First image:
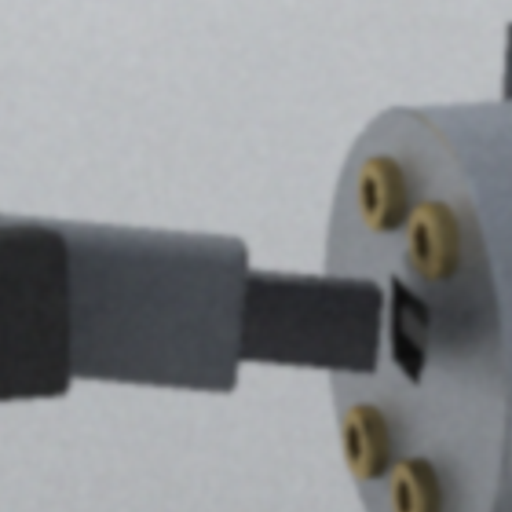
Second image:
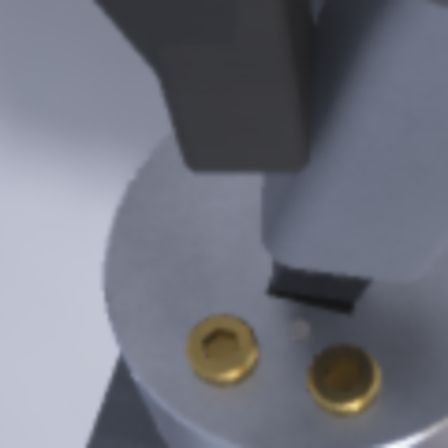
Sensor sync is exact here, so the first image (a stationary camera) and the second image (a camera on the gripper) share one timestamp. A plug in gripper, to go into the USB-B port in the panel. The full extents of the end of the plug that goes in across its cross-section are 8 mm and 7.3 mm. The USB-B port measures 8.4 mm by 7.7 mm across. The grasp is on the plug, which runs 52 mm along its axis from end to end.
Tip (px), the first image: (377, 328)
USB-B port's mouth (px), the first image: (407, 332)
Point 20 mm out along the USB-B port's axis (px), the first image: (191, 349)
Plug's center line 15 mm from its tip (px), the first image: (205, 311)
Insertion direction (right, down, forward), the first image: [0.95, -0.02, 0.31]
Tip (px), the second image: (315, 259)
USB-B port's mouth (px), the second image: (319, 269)
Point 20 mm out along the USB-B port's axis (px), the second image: (298, 143)
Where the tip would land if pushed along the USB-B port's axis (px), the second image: (318, 275)
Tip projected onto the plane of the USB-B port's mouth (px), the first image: (408, 325)
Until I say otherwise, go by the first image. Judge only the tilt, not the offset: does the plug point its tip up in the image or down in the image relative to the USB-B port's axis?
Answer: Down
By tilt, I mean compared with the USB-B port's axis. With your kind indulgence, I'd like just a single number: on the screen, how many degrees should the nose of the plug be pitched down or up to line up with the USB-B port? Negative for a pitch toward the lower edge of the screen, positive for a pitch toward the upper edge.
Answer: +10°
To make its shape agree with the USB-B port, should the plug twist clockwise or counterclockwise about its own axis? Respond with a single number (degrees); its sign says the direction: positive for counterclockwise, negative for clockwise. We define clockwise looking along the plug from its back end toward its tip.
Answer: -15
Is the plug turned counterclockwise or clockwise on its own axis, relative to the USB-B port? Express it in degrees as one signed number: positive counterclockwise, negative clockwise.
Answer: 15
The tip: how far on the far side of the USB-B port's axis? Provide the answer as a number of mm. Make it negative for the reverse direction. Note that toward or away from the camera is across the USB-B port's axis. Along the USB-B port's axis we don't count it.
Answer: -0.2
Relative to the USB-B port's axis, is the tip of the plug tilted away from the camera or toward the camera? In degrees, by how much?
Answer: 17° toward
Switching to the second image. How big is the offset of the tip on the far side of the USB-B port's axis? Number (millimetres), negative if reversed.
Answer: -0.6
